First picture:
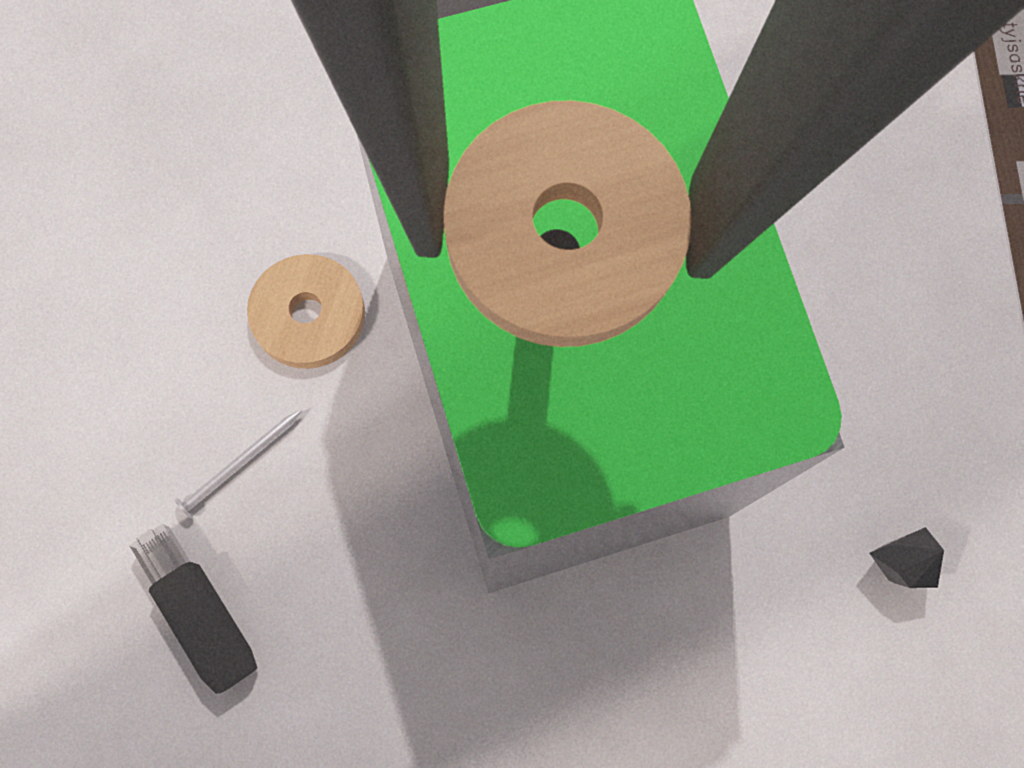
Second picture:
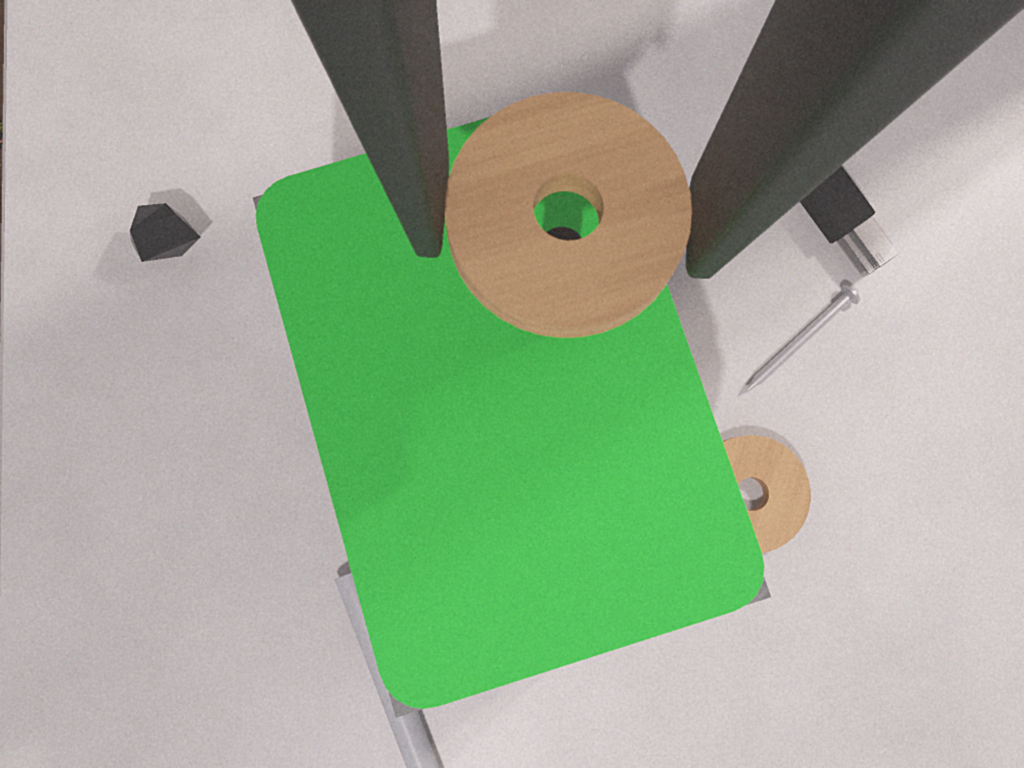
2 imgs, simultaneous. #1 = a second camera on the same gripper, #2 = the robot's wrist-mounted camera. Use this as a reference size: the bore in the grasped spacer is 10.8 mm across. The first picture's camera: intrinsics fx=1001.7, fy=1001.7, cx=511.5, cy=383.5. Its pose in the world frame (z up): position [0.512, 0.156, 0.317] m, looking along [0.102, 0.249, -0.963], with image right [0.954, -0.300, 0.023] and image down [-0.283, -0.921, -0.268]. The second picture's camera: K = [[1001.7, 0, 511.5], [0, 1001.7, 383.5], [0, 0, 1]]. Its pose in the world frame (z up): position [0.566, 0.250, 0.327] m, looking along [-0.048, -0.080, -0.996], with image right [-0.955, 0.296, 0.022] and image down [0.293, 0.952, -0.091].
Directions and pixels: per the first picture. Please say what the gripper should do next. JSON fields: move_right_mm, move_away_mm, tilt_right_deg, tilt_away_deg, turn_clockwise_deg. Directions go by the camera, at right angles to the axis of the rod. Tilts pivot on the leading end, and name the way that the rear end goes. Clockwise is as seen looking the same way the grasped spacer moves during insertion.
{"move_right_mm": -0.1, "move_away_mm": 0.4, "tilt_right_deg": 2, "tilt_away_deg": 0, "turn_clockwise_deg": 0}
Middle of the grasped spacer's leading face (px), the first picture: [564, 231]
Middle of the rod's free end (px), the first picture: [557, 250]
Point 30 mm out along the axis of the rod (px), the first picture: [578, 186]
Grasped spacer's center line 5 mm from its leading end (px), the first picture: [566, 221]
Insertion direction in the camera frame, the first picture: [-0.05, 0.17, 0.98]
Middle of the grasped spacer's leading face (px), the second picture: [564, 222]
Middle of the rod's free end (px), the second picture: [561, 247]
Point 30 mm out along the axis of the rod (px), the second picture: [570, 178]
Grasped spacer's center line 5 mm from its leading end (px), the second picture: [567, 211]
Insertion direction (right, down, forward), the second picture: [0.01, 0.19, 0.98]
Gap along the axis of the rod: 11 mm
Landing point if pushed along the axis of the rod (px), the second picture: [562, 245]
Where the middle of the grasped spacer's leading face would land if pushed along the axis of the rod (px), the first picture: [557, 252]
